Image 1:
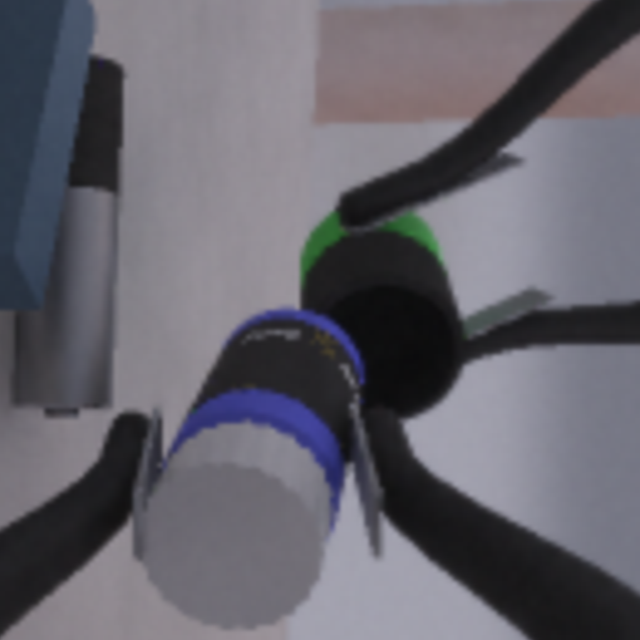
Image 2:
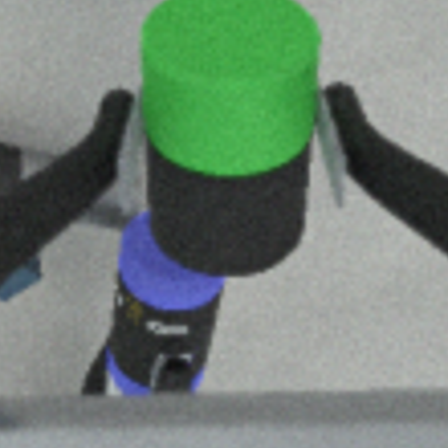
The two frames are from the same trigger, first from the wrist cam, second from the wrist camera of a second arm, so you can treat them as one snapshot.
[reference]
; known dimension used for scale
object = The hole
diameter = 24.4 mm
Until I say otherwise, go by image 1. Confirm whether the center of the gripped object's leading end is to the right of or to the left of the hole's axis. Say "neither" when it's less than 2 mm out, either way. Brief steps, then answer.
Leading end at (290, 374), hole at (383, 352)
Gap along the axis ≈ 20.8 mm
Pushed straight in, it lands at (290, 322)
Its miss has a component of 89.8 px to the left
Scale that way ≈ 5.92 px/mm
Offset = 89.8 / 5.92 = 15.2 mm
Answer: Left

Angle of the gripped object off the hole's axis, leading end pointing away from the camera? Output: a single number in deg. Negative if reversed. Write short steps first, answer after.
Leading end at (290, 374)
50 mm back along its center line: (241, 513)
If it were straight, that would be at (290, 549)
The difference has a component of 36.4 px nearer to the camera
At about 7.11 px/mm, that's 36.4 / 7.11 = 5.1 mm
Its rear end leans asin(5.1 / 50) = 6° that way, so its leading end points further from the camera
Answer: 6

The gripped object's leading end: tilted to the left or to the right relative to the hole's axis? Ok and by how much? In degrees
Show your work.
Leading end at (290, 374)
50 mm back along its center line: (241, 513)
If it were straight, that would be at (290, 549)
The difference has a component of 45.5 px to the left
At about 8.31 px/mm, that's 45.5 / 8.31 = 5.5 mm
Its rear end leans asin(5.5 / 50) = 6° that way, so its leading end points to the right
Answer: 6° right

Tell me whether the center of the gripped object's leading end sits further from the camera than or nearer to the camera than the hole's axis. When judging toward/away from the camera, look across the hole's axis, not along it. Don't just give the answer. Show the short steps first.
Image 1: leading end at (290, 374), hole at (383, 352)
Image 2: leading end at (176, 242), hole at (226, 219)
Let g be the gap along the axis, d the offset away from image 1's camera, and s the offset to the right in image 1
s ≈ -15.2 mm
In image 1 it looks 1.1 mm out along the axis: 0.41 g + 0.91 d + 0.08 s = 1.1
In image 2 it looks 4.9 mm out along the axis: 0.7 g - 0.15 d + 0.7 s = 4.9
Solving: g = 20.7 mm, d = -6.8 mm
Answer: Nearer
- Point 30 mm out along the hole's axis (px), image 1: (396, 433)
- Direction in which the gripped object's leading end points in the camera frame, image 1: [0.19, -0.36, 0.91]
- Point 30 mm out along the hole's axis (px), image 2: (224, 326)
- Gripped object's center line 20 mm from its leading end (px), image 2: (167, 299)
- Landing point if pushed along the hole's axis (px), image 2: (174, 167)
